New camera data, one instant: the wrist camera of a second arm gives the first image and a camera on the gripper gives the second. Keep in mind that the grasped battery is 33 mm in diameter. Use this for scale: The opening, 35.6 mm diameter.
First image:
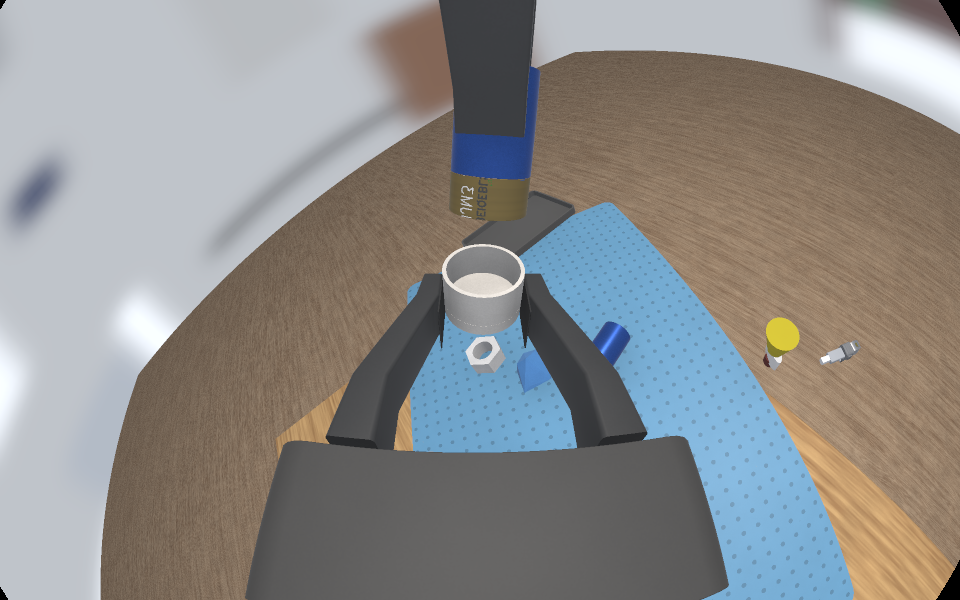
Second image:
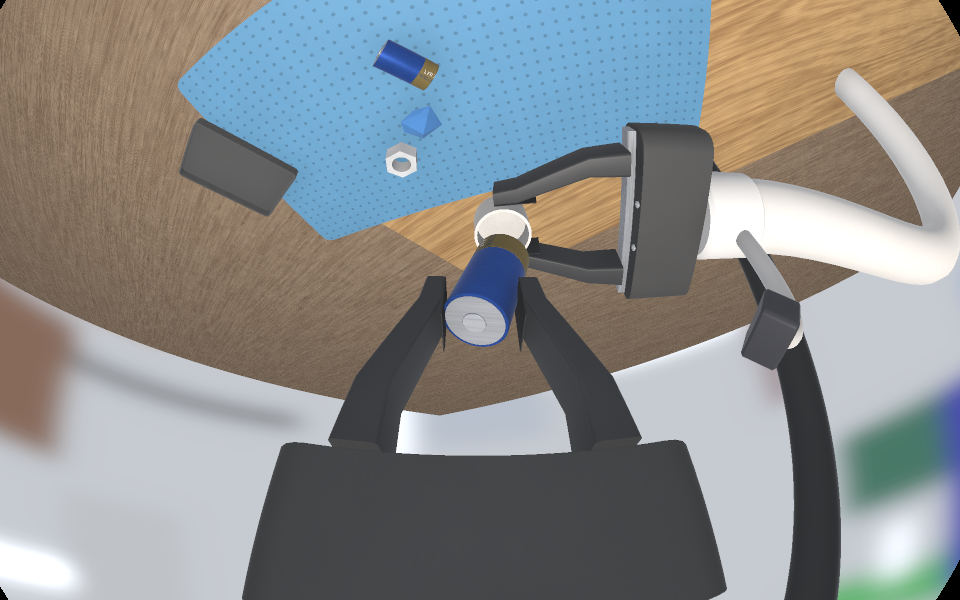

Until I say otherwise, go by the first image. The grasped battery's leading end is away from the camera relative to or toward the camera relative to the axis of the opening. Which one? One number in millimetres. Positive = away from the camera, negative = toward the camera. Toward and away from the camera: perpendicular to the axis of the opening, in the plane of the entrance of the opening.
2.4

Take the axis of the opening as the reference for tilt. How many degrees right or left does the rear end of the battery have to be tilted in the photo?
3° left.

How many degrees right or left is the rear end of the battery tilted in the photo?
3° right.

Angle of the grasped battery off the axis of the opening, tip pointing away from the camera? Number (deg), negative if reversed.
-16

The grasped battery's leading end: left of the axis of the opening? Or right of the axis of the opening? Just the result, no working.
right

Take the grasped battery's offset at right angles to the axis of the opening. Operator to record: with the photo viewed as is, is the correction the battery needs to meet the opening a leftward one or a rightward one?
Leftward
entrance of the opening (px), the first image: [483, 268]
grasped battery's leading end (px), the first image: [487, 210]
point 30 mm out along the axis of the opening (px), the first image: [485, 214]
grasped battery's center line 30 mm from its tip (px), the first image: [493, 141]
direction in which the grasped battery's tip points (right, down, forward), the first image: [-0.06, 0.87, 0.48]
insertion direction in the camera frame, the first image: [0.00, 0.71, 0.71]
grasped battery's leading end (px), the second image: [502, 257]
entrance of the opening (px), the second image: [503, 235]
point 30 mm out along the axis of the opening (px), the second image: [506, 258]
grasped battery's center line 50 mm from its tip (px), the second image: [480, 307]
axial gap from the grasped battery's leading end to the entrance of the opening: 30.3 mm
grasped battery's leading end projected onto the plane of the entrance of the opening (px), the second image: [499, 234]
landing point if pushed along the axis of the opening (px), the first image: [485, 265]
